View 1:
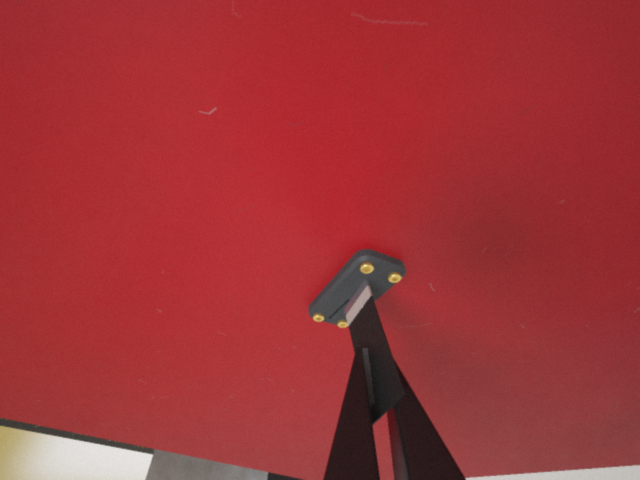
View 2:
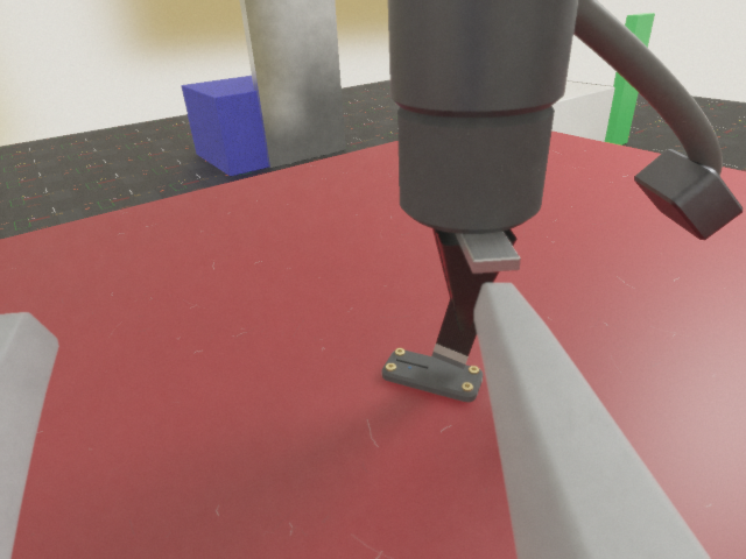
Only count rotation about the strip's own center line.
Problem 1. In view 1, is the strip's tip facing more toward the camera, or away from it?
away

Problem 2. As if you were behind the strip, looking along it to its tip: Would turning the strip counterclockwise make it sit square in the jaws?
yes
